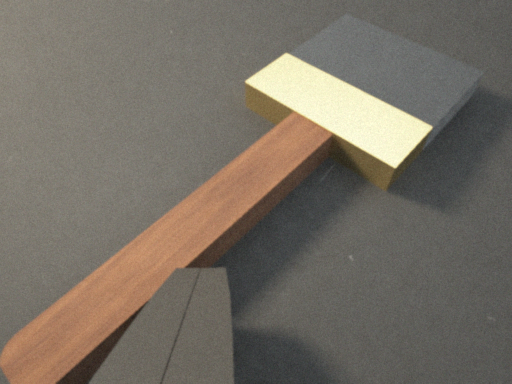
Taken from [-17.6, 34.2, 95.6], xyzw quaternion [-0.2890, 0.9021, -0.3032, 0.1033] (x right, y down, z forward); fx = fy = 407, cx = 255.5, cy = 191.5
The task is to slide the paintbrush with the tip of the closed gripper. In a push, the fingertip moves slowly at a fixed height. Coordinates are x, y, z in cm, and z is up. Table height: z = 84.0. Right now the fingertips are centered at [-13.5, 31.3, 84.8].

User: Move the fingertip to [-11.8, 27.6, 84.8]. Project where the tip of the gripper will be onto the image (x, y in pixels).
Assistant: [235, 181]

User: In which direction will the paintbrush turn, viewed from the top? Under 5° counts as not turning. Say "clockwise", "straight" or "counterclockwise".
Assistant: clockwise

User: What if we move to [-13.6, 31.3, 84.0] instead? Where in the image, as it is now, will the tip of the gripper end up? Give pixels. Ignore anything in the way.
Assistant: [207, 305]

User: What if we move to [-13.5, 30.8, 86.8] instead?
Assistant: [208, 242]

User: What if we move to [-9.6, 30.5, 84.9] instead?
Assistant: [125, 206]
